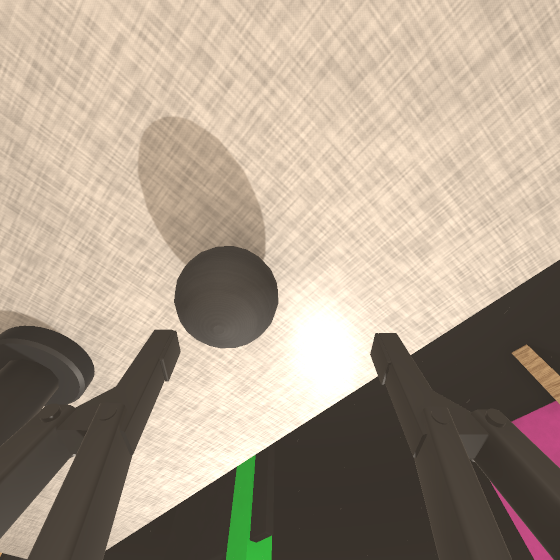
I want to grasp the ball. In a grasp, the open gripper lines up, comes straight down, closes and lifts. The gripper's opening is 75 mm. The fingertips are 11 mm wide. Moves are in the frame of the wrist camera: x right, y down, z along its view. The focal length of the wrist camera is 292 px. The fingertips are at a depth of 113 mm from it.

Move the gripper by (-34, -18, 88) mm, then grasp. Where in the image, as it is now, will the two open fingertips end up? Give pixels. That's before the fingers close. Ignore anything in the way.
(173, 288) and (282, 290)

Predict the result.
It's held firmly, and lifts cleanly.

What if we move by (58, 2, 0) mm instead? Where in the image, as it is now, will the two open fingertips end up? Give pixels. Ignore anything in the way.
(328, 347) and (520, 349)

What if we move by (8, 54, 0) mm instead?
(198, 481) and (391, 483)

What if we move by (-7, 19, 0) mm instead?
(159, 389) and (353, 391)

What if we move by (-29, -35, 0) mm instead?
(103, 249) and (297, 252)
